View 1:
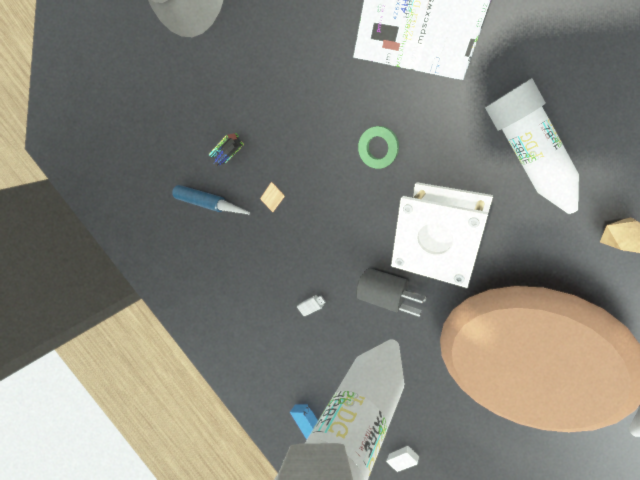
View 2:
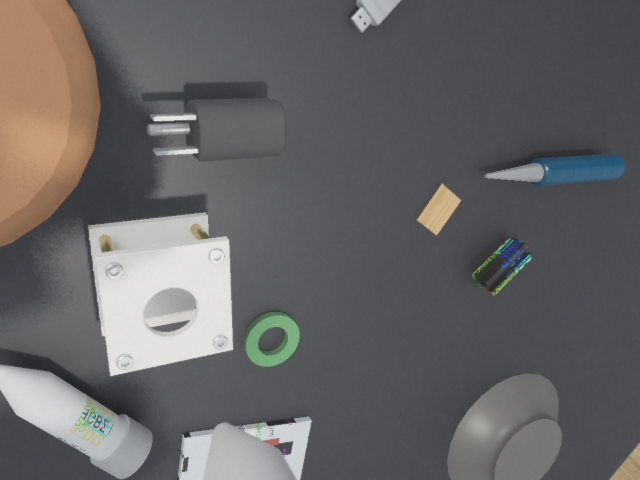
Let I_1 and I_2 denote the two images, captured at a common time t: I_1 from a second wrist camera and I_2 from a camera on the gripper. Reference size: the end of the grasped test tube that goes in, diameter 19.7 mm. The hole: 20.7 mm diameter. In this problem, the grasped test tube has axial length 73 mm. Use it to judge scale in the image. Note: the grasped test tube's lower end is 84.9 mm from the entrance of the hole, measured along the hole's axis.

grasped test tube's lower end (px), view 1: (393, 344)
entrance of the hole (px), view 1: (434, 239)
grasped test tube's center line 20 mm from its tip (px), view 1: (375, 379)
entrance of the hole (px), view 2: (172, 313)
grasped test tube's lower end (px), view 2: (222, 431)
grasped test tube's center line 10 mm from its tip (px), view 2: (234, 457)
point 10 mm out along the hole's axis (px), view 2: (177, 325)
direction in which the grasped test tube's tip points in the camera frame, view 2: [-0.42, -0.33, 0.85]
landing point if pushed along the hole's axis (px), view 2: (159, 291)
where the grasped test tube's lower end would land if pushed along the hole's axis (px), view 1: (437, 255)

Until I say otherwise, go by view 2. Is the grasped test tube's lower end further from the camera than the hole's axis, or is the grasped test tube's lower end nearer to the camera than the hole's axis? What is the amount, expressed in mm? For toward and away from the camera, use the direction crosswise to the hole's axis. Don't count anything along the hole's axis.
10.6 mm nearer

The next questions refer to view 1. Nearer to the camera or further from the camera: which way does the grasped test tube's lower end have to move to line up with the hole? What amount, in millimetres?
8.7 mm nearer

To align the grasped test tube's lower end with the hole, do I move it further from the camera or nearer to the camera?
nearer
